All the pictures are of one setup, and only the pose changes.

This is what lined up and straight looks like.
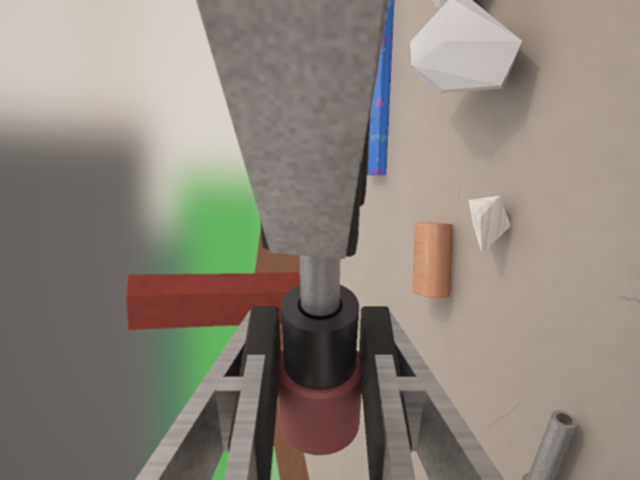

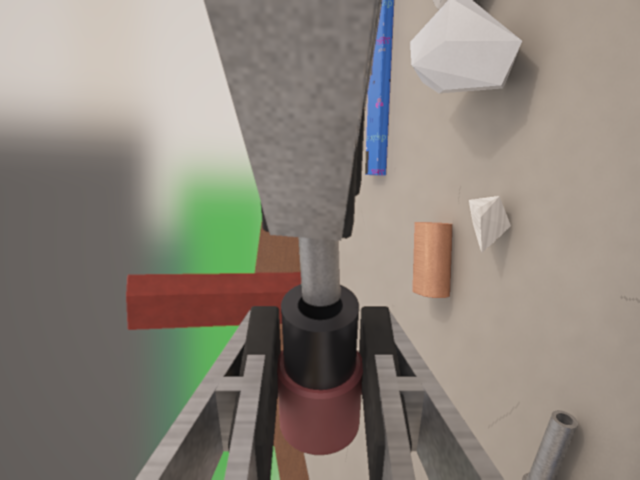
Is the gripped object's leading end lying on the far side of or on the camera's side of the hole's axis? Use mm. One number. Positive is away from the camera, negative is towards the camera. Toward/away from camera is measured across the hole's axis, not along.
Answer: 2.2
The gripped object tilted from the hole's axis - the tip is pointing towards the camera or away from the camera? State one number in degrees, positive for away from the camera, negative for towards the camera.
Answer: -6.6
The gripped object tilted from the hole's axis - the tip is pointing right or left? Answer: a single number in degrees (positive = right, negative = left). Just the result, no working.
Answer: 2.5

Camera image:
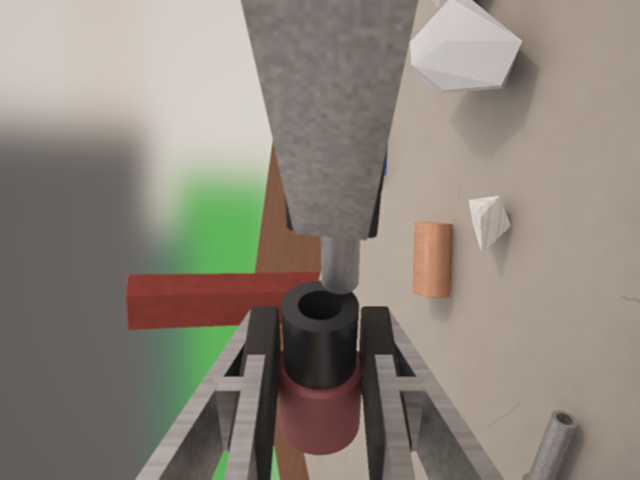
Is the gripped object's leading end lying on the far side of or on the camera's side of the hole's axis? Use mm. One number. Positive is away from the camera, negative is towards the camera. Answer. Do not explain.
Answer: 5.2
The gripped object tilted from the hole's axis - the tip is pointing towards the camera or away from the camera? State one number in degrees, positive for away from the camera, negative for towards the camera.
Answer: 4.6
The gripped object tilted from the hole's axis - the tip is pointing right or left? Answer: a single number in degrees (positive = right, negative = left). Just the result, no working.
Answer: 1.2

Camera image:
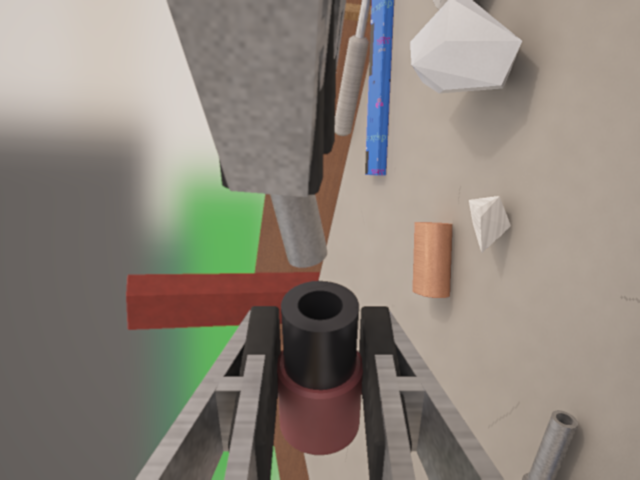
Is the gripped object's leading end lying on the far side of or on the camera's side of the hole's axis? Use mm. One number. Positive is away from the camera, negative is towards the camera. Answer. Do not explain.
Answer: 1.3
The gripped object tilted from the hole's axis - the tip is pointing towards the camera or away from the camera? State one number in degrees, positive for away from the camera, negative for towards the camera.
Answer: -1.3
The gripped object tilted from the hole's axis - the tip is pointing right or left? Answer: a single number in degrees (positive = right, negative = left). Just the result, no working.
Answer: 11.0

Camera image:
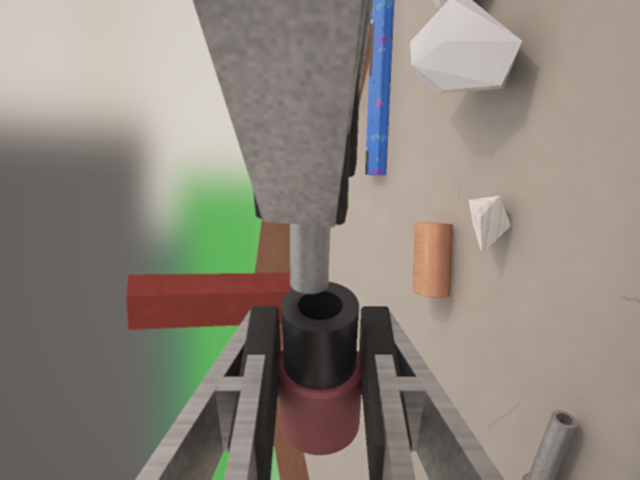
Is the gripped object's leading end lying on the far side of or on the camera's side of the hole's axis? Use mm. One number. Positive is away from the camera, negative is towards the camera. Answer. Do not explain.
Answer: 2.8
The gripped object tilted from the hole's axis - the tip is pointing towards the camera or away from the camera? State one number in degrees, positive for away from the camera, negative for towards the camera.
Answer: -6.2
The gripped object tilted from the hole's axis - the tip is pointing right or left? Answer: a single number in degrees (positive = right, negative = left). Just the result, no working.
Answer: -1.3

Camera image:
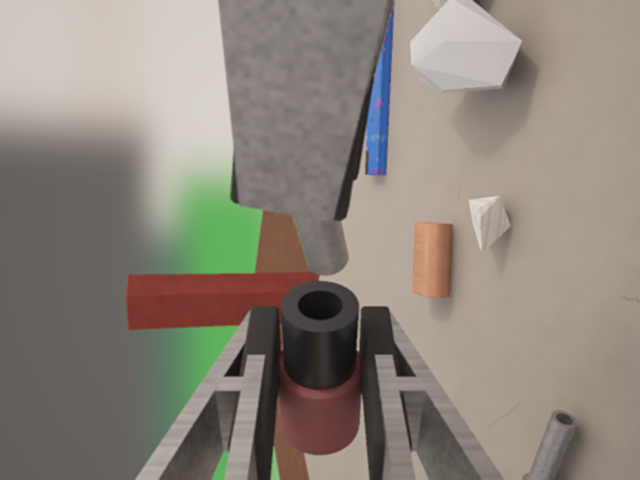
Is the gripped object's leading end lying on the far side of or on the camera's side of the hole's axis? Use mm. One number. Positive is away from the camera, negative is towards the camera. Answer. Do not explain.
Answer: -2.9
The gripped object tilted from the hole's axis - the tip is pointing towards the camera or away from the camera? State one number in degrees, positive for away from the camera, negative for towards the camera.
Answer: 16.3
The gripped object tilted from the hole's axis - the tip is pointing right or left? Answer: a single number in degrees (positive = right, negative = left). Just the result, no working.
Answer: 9.8

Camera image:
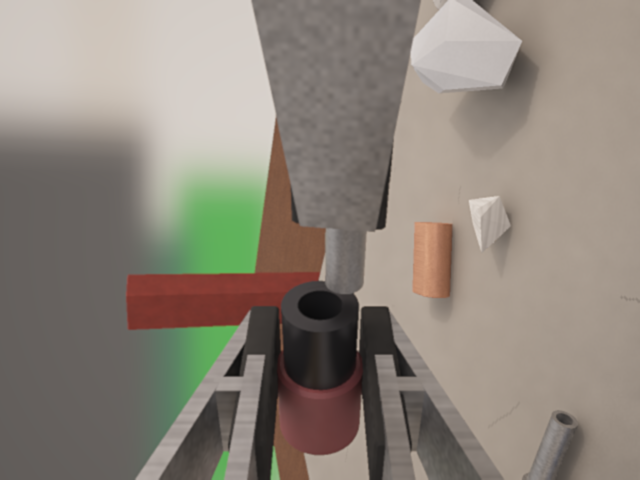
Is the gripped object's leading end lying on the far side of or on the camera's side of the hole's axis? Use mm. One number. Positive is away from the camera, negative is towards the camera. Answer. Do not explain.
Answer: 2.4
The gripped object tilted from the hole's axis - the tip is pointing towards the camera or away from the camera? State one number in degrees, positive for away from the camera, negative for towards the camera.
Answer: -0.8
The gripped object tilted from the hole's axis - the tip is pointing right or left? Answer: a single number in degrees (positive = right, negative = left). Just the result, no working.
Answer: -0.1

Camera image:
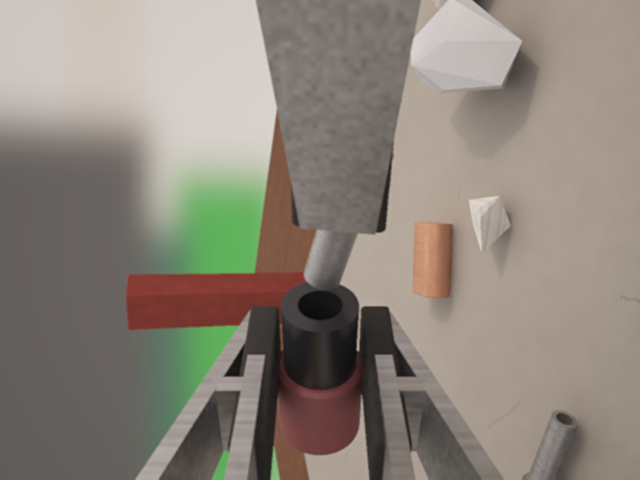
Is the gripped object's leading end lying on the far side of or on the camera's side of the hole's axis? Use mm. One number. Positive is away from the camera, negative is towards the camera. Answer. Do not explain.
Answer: 4.6
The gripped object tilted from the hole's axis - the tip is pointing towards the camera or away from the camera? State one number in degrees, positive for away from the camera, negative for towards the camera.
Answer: 4.5
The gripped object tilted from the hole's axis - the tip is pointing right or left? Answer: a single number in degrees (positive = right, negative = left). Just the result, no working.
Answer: -13.5
